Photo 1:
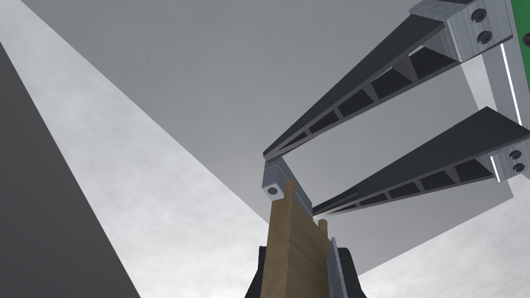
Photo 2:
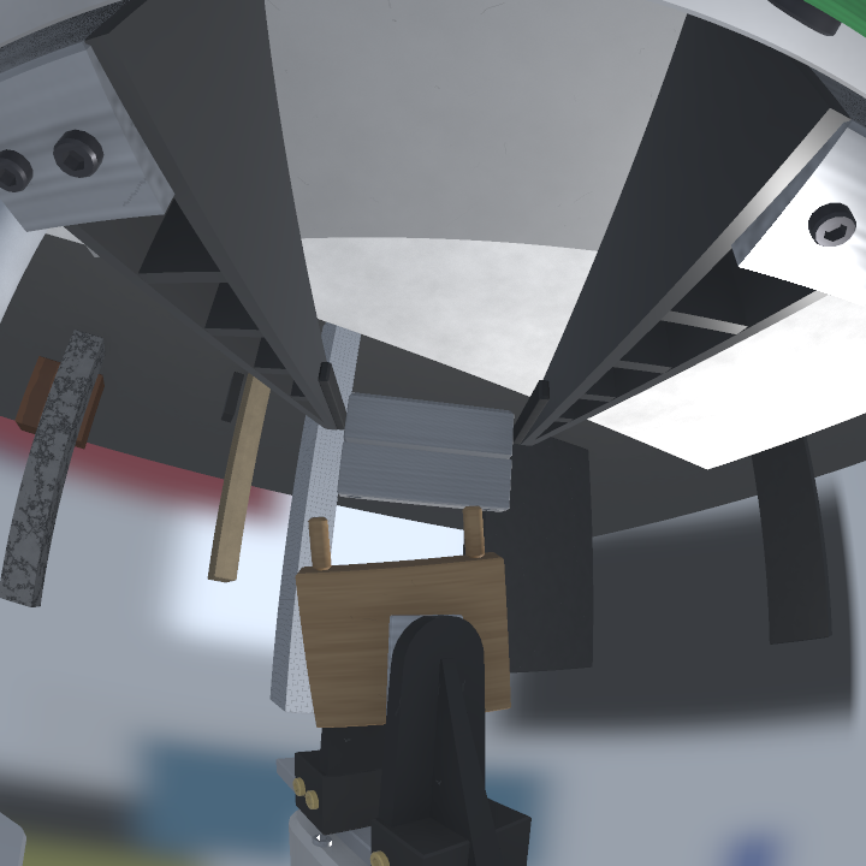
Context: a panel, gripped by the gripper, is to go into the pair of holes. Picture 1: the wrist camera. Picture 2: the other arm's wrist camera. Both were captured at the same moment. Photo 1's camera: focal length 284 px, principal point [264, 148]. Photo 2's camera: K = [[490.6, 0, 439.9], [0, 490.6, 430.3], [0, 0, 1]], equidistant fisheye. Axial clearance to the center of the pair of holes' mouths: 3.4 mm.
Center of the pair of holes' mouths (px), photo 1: [289, 214]
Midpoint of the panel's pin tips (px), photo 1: [307, 202]
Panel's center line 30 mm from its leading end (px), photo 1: [306, 275]
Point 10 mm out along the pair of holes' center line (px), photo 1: [289, 232]
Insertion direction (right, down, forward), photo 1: [0.08, -0.57, 0.82]
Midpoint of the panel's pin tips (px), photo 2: [395, 512]
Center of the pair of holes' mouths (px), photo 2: [422, 503]
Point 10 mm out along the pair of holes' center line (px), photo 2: [419, 546]
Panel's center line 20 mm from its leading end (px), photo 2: [402, 606]
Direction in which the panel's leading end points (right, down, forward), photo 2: [-0.07, -0.99, 0.07]
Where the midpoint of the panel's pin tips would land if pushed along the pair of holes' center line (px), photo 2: [396, 496]
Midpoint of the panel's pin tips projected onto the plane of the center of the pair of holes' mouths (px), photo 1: [307, 196]
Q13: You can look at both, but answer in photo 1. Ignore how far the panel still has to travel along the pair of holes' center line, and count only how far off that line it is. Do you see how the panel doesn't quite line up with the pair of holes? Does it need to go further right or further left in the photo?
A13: It needs to go further left.
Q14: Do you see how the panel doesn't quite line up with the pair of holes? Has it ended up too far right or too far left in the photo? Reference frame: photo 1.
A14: It's ended up too far right.
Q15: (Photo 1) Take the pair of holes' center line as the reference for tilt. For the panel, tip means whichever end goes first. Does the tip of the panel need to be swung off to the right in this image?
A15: No.
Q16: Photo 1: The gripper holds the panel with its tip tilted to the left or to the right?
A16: The tip is tilted to the right.
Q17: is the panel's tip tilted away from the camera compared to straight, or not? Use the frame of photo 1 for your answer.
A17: no
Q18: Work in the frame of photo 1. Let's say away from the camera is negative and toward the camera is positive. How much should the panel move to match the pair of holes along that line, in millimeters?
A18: -11 mm
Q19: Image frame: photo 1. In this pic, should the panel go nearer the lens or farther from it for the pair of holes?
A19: Farther
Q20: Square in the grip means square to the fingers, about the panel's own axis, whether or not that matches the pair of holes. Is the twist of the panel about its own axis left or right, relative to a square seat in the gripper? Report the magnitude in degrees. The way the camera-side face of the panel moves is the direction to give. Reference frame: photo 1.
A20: Left, 30.5°
